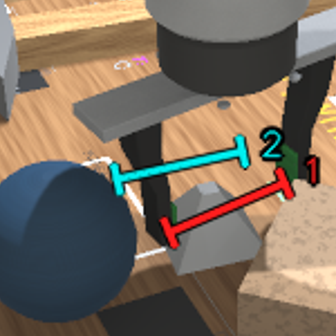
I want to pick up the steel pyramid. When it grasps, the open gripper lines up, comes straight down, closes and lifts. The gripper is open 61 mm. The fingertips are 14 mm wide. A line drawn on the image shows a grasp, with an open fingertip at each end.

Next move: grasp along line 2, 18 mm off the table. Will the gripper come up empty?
Yes.
